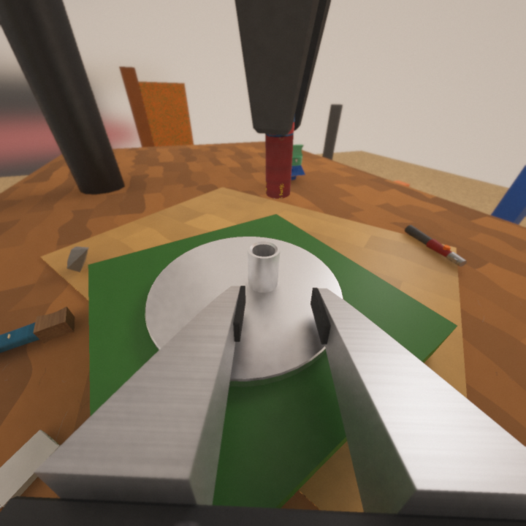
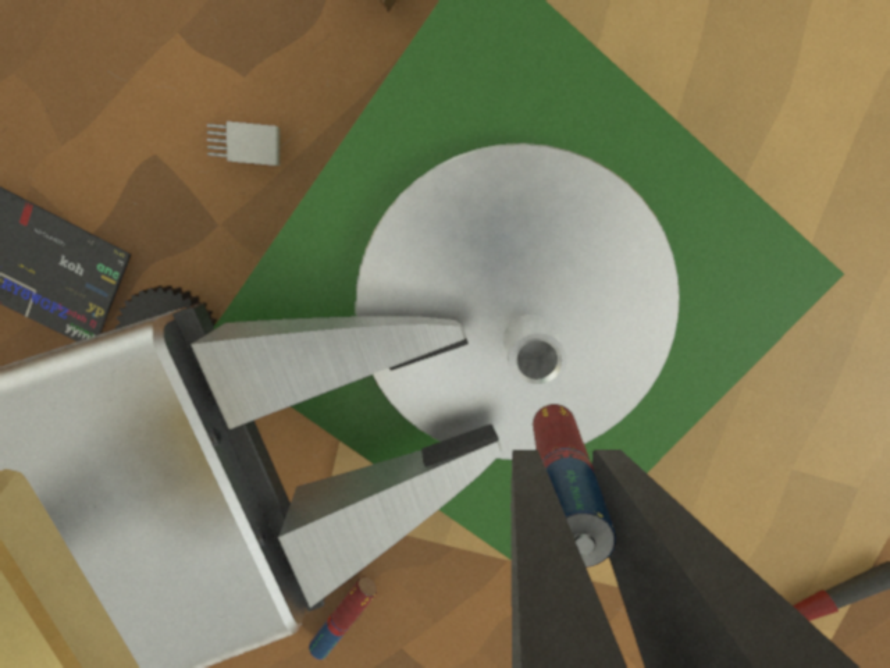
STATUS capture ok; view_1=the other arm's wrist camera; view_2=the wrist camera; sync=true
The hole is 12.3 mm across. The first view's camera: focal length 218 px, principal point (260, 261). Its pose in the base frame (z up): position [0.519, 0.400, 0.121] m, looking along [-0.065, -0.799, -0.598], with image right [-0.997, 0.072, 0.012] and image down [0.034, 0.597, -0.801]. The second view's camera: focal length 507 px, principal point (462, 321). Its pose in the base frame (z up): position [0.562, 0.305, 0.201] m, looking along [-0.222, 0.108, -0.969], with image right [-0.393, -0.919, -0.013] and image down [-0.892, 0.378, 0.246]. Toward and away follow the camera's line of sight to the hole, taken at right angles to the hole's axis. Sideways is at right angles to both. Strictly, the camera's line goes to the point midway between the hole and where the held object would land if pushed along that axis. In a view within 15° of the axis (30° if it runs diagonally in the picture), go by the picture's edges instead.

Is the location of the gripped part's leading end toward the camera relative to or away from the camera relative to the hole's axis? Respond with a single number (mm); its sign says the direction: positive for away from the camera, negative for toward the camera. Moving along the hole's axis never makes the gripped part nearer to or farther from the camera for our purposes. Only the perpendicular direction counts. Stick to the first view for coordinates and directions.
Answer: -1.4
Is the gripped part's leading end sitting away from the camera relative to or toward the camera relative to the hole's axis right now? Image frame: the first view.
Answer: toward
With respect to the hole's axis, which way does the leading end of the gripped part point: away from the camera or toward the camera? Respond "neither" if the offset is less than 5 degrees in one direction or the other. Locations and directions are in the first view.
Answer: neither
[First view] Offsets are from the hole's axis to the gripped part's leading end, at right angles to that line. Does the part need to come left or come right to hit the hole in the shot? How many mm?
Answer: Left, 5.6 mm
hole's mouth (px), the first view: (263, 248)
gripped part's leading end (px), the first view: (277, 194)
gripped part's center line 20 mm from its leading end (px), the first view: (279, 142)
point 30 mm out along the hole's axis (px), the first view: (265, 191)
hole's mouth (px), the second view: (537, 361)
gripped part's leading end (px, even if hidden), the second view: (553, 423)
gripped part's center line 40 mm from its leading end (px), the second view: (579, 525)
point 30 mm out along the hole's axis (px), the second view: (554, 401)
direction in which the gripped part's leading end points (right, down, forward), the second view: [0.07, -0.23, 0.97]
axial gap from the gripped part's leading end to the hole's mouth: 29.5 mm
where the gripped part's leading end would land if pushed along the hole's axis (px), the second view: (537, 379)
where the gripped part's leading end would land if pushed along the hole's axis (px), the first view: (274, 250)
